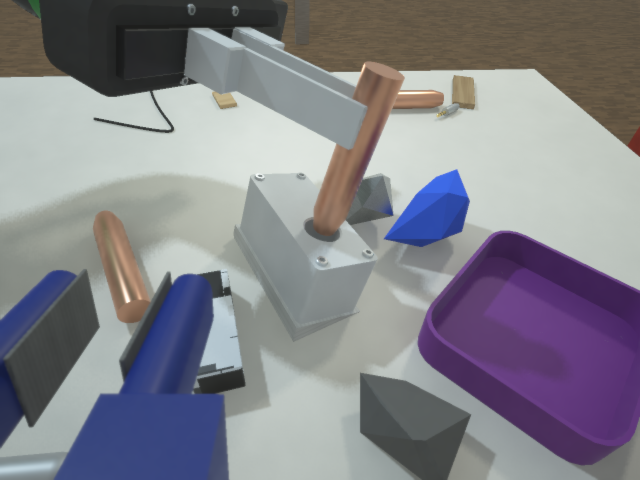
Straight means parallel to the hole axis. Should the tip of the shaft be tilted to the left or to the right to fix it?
The tip should be tilted to the right.
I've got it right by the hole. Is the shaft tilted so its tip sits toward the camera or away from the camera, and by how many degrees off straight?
Tip away from the camera, 2°
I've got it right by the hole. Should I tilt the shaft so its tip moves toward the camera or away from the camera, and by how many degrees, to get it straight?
Tip toward the camera, 2°
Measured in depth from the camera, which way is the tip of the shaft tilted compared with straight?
Away from the camera
